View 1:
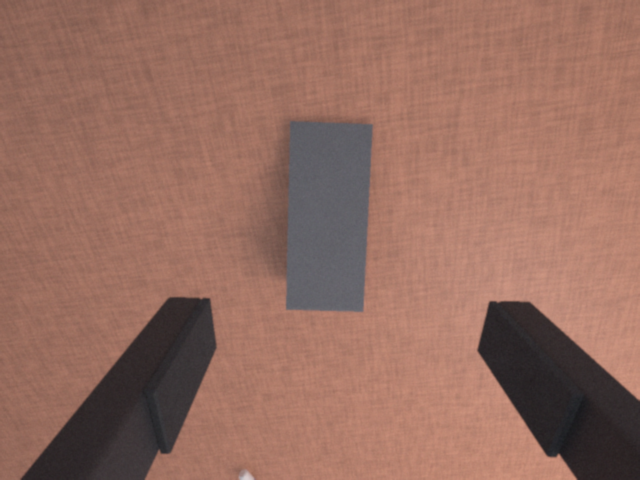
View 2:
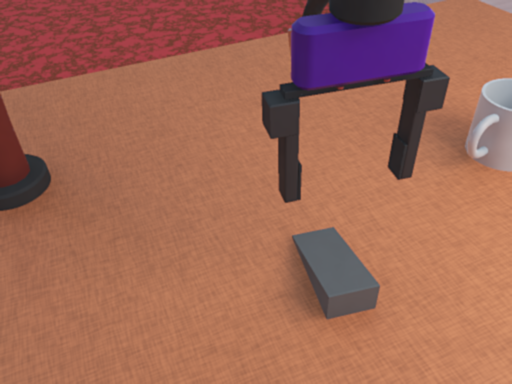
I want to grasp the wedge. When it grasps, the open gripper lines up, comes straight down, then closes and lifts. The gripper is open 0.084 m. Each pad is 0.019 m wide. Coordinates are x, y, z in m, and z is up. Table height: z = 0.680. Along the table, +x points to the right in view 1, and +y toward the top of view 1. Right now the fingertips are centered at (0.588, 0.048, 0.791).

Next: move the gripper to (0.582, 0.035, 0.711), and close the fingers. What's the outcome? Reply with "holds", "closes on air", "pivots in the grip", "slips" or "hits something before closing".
closes on air
